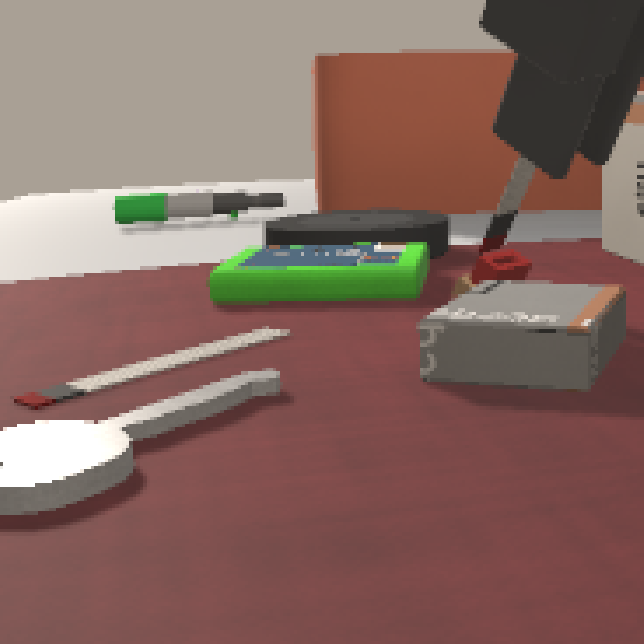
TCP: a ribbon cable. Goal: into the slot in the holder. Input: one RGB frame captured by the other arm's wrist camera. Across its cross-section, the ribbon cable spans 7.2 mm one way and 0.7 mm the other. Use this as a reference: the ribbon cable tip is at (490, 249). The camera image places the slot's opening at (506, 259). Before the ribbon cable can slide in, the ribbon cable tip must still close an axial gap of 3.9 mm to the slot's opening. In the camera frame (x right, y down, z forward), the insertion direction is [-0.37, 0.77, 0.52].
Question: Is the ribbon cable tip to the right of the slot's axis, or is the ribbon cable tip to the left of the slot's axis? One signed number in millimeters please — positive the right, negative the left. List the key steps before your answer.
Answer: Tip at (490, 249), slot at (506, 259)
Gap along the axis ≈ 3.9 mm
Pushed straight in, it lands at (484, 264)
Its miss has a component of 18.5 px to the left
Scale that way ≈ 4.52 px/mm
Offset = 18.5 / 4.52 = 4.1 mm
So: -4.1
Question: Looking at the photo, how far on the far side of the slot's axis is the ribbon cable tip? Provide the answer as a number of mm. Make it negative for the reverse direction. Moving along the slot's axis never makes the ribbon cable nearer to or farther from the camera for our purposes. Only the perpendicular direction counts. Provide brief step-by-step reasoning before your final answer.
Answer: Tip at (490, 249), slot at (506, 259)
Gap along the axis ≈ 3.9 mm
Pushed straight in, it lands at (484, 264)
Its miss has a component of 13.5 px nearer to the camera
Scale that way ≈ 1.89 px/mm
Offset = 13.5 / 1.89 = 7.1 mm
So: -7.1
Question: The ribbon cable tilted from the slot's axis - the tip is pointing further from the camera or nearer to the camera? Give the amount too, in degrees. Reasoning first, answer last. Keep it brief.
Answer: Tip at (490, 249)
20 mm back along its center line: (523, 173)
If it were straight, that would be at (524, 169)
The difference has a component of 3.6 px nearer to the camera
At about 1.6 px/mm, that's 3.6 / 1.6 = 2.2 mm
Its tail end leans asin(2.2 / 20) = 6° that way, so its tip points further from the camera
So: further, 6°
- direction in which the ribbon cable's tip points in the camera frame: [-0.36, 0.70, 0.61]
